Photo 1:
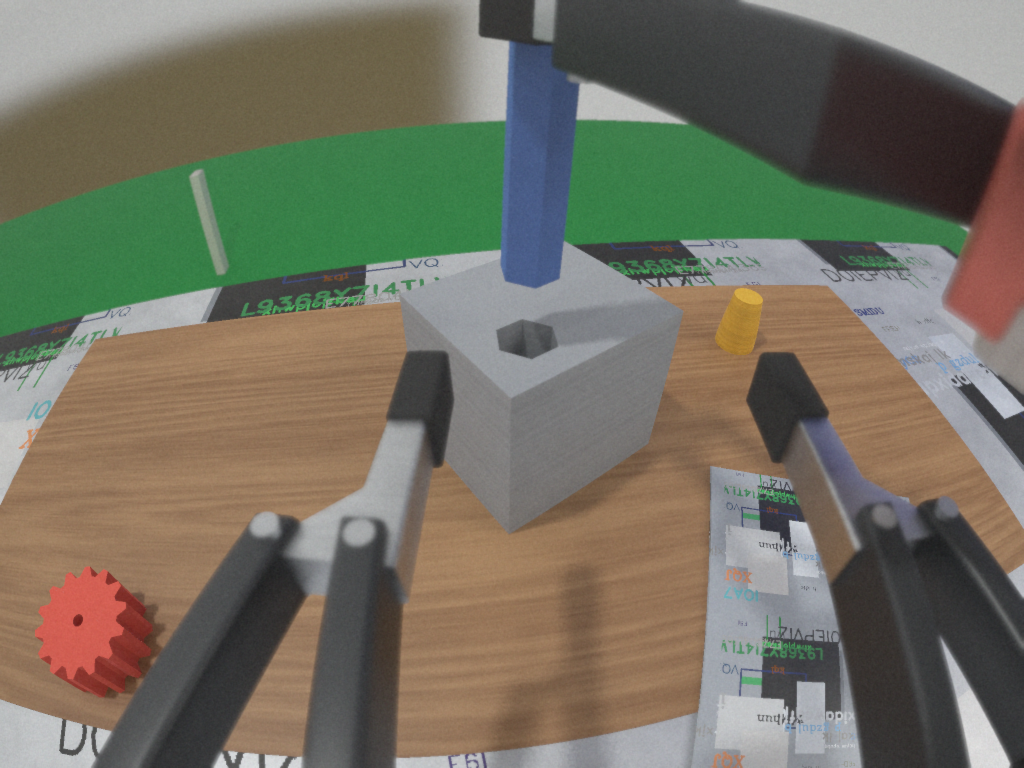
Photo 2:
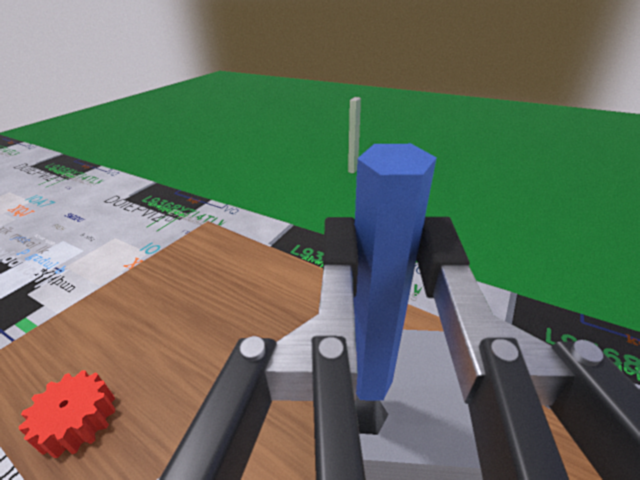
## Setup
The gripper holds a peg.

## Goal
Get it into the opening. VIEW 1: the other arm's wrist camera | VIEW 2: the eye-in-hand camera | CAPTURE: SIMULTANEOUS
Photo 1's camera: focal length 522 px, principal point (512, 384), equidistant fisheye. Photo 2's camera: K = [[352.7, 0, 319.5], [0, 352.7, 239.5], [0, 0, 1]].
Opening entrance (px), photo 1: (526, 338)
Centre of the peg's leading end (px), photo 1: (529, 271)
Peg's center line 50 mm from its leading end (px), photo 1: (540, 113)
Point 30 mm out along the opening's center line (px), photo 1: (529, 258)
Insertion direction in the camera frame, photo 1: [-0.01, 0.75, 0.67]
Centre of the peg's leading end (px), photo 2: (370, 381)
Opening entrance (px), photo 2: (364, 412)
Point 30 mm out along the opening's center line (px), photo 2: (368, 376)
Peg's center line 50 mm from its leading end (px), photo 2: (379, 305)
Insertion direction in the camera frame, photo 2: [0.03, 0.80, 0.59]
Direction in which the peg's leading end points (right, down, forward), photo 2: [0.03, 0.78, 0.63]
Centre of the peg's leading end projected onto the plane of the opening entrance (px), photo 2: (367, 410)
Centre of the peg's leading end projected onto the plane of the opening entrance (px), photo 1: (527, 334)

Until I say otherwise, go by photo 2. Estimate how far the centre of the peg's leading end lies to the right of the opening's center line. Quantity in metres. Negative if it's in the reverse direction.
0.0011

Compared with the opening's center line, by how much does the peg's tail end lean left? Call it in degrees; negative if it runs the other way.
0

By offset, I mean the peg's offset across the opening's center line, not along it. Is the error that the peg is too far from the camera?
Yes

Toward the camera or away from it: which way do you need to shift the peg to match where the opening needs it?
Toward

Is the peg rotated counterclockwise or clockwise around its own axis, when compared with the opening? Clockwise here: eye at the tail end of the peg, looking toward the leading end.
Counterclockwise

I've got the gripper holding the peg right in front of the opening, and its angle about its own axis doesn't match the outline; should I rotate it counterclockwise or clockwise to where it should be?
Rotate it 3° clockwise.

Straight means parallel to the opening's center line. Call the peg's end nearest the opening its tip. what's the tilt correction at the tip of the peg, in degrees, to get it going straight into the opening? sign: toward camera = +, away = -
+3°

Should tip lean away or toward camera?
toward
